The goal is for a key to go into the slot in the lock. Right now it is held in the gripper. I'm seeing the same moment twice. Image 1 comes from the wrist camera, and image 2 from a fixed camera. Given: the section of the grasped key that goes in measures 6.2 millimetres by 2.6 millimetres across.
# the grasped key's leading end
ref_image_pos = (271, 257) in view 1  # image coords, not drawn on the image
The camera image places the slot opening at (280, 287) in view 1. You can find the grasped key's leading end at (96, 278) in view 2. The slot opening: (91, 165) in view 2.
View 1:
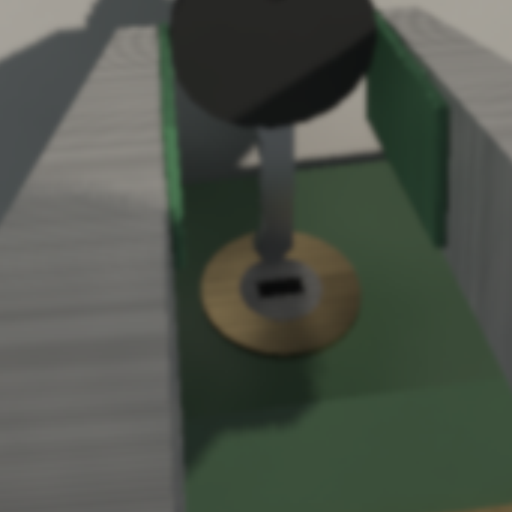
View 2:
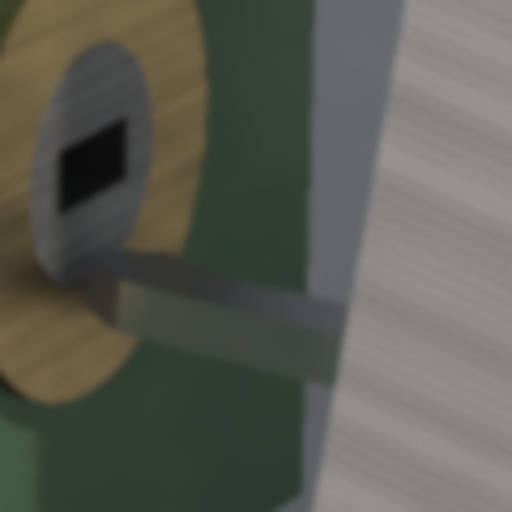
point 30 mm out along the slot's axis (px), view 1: (281, 128)
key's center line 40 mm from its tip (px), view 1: (272, 32)
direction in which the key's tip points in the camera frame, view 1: [0.05, 0.86, 0.50]
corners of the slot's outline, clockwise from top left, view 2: (56, 151), (126, 113), (126, 179), (55, 217)
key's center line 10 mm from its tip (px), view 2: (274, 323)
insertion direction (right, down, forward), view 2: [-0.89, -0.21, 0.41]
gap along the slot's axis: 0 mm
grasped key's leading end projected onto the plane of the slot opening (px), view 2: (92, 277)
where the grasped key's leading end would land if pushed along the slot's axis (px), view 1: (271, 258)
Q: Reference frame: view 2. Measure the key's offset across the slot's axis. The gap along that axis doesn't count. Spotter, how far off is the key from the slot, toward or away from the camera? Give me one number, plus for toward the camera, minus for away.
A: -2 mm
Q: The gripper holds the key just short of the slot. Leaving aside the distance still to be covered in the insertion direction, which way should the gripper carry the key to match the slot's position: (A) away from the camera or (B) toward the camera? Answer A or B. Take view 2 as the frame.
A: B
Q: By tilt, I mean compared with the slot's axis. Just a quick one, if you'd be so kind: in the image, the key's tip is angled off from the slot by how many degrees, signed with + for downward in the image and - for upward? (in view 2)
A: -3°
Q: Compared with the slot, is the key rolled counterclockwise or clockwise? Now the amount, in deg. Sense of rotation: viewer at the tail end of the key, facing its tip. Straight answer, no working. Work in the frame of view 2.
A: clockwise, 3 deg
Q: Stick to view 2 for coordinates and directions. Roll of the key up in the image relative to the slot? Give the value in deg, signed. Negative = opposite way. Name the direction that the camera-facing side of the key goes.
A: 3
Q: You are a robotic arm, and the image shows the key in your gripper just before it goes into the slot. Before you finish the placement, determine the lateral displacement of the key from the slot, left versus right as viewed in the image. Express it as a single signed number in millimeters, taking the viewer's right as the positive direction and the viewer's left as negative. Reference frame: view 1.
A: -1 mm
